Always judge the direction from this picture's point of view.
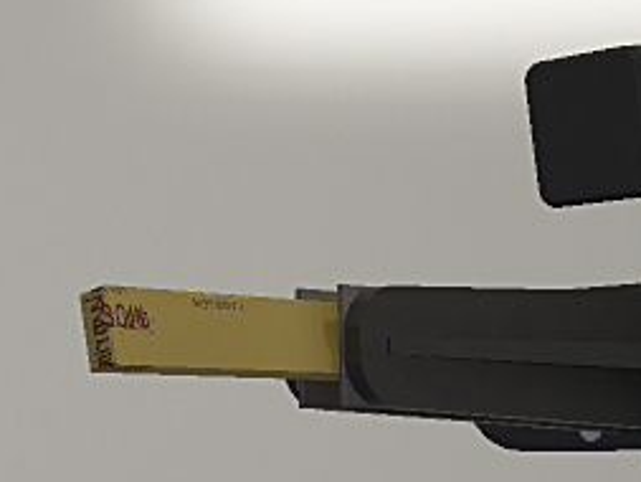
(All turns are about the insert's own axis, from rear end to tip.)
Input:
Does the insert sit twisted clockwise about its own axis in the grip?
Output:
No
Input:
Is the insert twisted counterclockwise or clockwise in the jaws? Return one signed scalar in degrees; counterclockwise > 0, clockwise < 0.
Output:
+10
